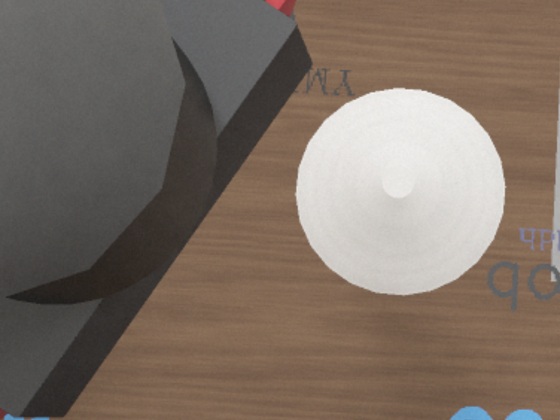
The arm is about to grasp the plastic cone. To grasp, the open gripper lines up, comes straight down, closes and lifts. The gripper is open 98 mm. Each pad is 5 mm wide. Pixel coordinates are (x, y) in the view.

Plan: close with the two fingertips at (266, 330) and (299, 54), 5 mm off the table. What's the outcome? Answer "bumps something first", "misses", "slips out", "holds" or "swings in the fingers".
misses
